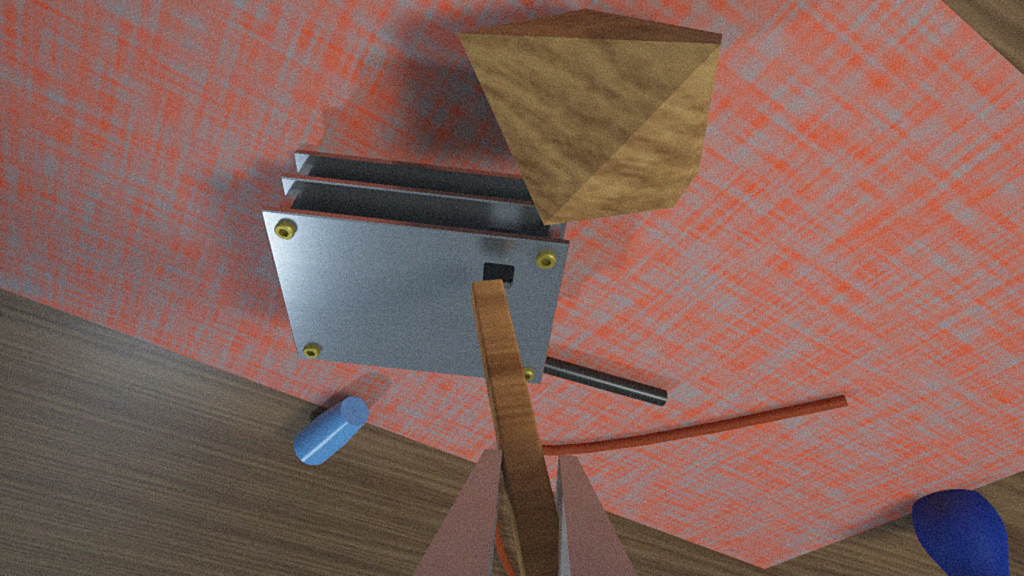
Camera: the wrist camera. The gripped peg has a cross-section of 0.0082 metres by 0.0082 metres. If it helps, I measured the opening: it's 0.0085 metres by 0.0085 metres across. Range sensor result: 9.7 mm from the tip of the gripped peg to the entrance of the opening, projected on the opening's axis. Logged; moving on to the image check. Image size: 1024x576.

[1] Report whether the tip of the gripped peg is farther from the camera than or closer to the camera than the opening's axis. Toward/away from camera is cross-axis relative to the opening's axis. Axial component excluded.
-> closer

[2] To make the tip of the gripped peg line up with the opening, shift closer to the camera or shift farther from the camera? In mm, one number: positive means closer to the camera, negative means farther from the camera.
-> -3.0

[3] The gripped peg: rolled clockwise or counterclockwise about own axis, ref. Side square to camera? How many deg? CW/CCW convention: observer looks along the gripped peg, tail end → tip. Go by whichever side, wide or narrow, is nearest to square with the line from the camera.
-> 9° clockwise

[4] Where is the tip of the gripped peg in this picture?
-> (486, 291)

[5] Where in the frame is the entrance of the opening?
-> (498, 275)

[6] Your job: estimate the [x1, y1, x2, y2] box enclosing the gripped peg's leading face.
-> [470, 279, 502, 304]

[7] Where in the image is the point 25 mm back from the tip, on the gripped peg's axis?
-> (502, 367)

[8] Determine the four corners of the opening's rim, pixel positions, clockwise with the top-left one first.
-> (483, 262), (514, 266), (512, 288), (481, 285)

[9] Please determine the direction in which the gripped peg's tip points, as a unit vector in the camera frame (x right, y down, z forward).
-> [-0.18, -0.70, 0.69]

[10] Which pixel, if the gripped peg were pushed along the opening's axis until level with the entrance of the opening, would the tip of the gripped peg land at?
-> (490, 266)
